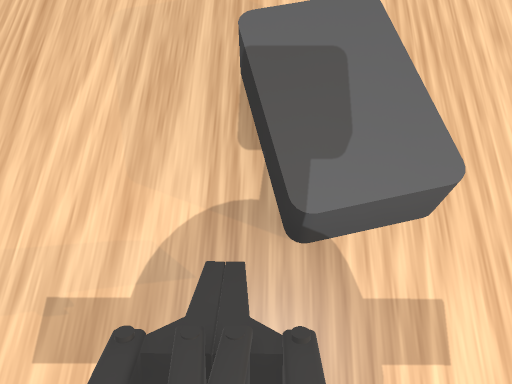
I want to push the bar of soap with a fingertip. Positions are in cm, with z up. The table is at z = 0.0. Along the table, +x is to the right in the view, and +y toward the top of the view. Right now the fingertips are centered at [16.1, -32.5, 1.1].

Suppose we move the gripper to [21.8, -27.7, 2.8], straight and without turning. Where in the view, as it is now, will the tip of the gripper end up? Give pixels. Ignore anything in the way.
[396, 123]

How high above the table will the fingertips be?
2.8 cm

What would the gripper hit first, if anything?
The bar of soap
